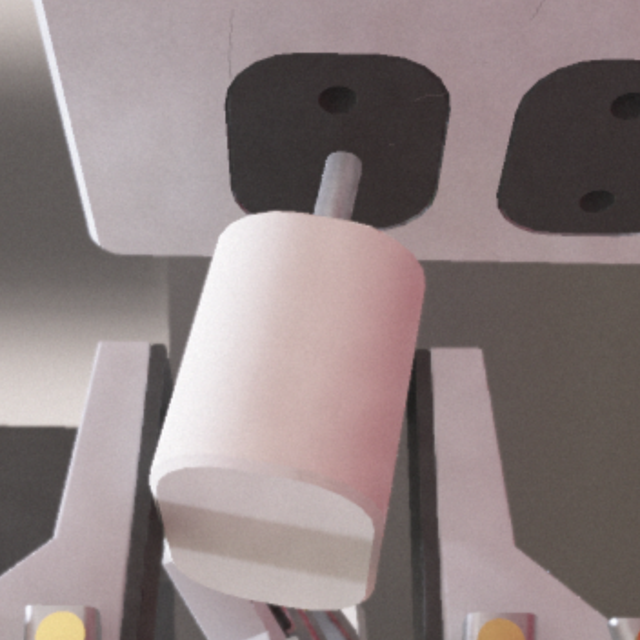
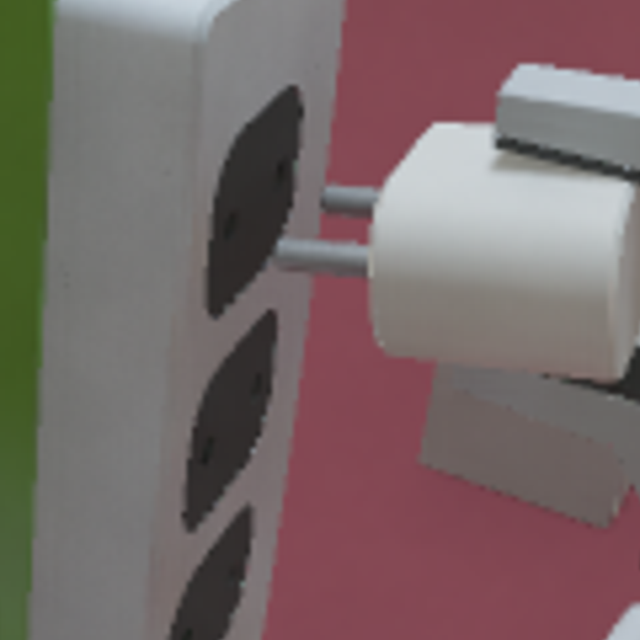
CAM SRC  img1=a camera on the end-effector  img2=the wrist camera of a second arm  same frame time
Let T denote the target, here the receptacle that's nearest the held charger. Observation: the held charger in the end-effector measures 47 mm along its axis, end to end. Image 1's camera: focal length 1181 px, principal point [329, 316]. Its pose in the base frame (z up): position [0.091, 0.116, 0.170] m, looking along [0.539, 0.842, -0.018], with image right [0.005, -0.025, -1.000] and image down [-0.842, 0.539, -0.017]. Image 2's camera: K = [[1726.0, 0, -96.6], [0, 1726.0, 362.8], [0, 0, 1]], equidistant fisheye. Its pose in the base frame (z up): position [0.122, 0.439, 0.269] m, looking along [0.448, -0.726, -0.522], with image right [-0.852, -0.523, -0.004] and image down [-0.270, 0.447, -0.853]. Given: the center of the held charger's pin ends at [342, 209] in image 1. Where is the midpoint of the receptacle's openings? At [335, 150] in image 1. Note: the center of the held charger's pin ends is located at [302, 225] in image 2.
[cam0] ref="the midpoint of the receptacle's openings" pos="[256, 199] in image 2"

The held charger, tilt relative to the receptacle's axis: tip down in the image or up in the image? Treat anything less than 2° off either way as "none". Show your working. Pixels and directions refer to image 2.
Tip at [302, 225]
30 mm back along its center line: [516, 245]
If it were straight, that would be at [513, 282]
The difference has a component of 36.9 px up in the image
At about 7.67 px/mm, that's 36.9 / 7.67 = 4.8 mm
Its rear end leans asin(4.8 / 30) = 9° that way, so its tip points down in the image
=> Down

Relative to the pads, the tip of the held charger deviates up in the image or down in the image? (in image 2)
Down

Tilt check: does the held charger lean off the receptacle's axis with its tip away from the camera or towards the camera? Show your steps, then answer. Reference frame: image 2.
If it were straight, the held charger would be seen about 75° from end-on
It's seen about 71° from end-on
Its rear end leans 75 - 71 = 4° towards the camera, so its tip points away from the camera
=> Away

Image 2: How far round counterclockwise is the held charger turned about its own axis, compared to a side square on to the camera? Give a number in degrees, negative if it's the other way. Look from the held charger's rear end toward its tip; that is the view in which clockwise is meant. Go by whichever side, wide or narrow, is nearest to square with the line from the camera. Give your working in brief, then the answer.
Across its tip, its midline runs from [301, 211] to [303, 240]
Square to the camera, that would run from [303, 210] to [301, 241]
So it's rolled about 24° counterclockwise
=> +24

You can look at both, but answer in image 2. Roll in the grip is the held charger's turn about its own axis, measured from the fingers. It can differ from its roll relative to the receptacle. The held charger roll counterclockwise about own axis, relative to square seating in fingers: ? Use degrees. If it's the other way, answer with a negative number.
0

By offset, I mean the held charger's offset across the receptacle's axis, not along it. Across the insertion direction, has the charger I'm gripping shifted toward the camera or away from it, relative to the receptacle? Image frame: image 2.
It has shifted toward the camera.

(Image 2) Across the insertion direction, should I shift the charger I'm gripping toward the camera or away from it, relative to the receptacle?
I should shift it away from the camera.
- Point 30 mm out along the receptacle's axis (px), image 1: [335, 348]
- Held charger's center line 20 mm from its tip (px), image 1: [312, 339]
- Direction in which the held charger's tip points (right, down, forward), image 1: [0.18, -0.82, 0.54]
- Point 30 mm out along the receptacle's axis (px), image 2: [463, 254]
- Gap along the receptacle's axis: 7.7 mm
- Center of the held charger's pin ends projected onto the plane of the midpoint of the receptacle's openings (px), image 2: [249, 212]
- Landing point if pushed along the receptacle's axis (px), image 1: [342, 162]
